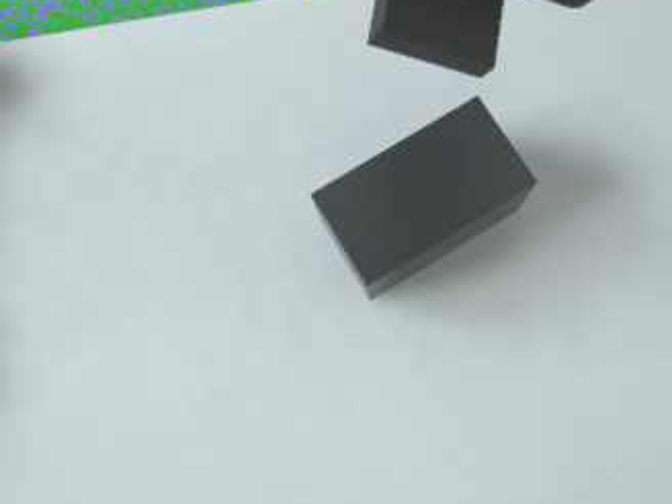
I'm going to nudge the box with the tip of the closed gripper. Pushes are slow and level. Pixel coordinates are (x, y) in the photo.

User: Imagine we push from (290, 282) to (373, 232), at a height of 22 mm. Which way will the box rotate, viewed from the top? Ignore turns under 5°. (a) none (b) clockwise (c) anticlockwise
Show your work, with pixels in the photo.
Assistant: In the photo, it goes mostly right.
The center of mass is at (421, 203).
The push's line passes through the center of mass.
Pushing right, through the center of mass, slides it with almost no turn.
Answer: a
